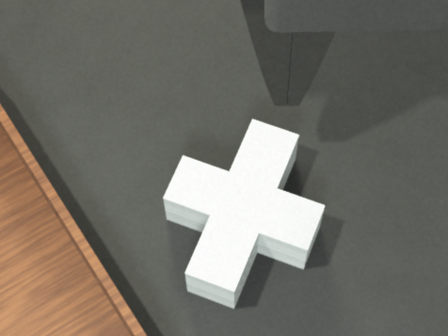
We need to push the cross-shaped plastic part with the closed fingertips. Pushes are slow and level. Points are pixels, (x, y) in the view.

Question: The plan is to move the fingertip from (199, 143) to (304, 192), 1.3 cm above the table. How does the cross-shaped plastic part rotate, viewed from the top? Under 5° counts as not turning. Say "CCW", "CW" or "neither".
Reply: CW

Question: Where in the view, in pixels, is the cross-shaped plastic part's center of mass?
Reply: (243, 212)

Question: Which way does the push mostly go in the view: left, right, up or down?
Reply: right
